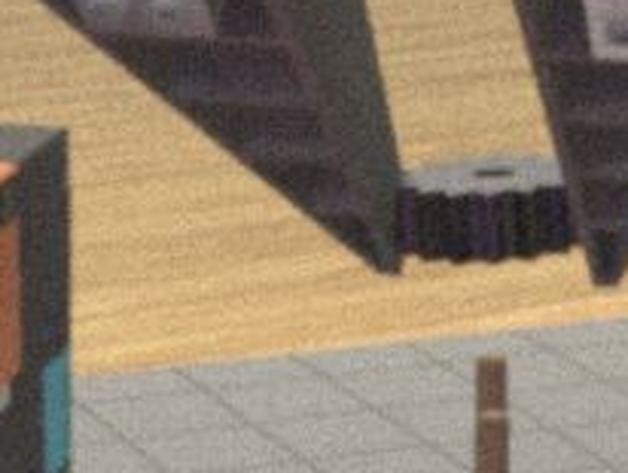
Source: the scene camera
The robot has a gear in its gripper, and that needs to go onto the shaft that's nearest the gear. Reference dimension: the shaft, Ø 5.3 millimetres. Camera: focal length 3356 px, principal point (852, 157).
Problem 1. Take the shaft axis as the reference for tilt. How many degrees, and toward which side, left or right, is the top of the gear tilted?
5 degrees, left
